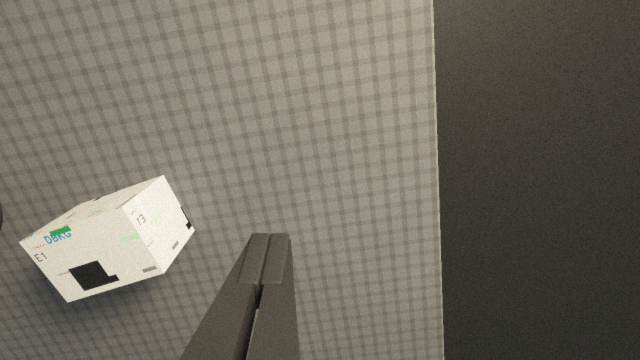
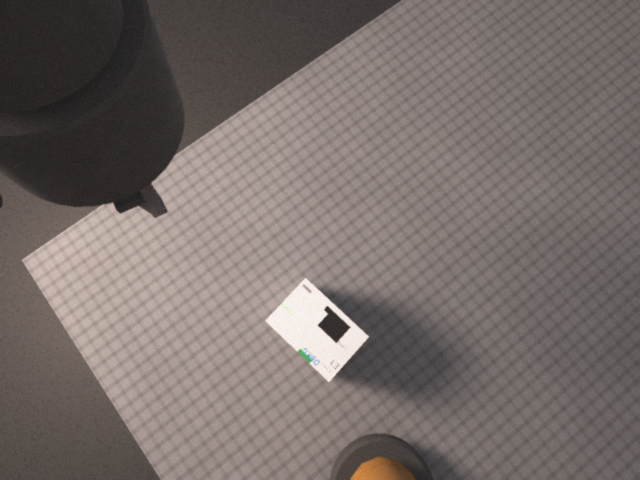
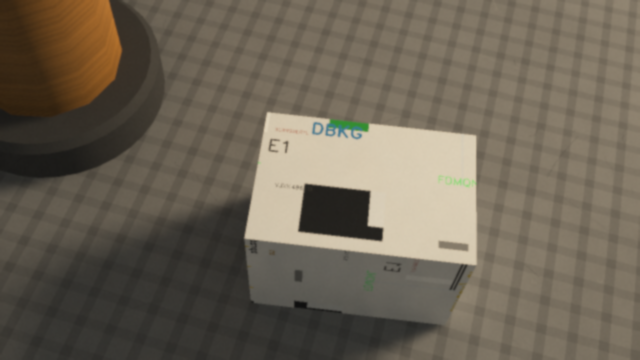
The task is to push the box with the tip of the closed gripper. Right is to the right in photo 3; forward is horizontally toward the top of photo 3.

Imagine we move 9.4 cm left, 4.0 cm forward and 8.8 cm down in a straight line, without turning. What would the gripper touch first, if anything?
Nothing
